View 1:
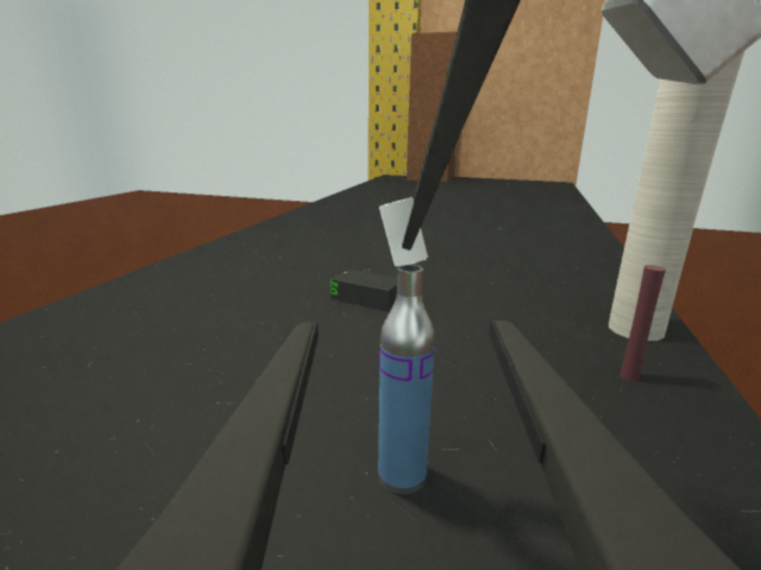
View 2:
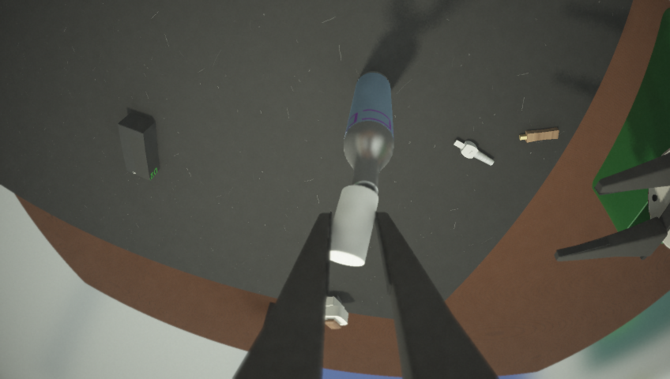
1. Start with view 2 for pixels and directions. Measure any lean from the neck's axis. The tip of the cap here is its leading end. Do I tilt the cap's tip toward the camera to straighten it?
No.
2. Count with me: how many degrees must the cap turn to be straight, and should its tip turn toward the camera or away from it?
17 degrees, away from the camera.
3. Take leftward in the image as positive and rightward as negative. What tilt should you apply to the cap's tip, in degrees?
7°
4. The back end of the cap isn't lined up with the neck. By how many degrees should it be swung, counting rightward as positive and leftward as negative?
+7°
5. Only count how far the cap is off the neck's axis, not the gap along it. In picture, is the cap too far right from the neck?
No
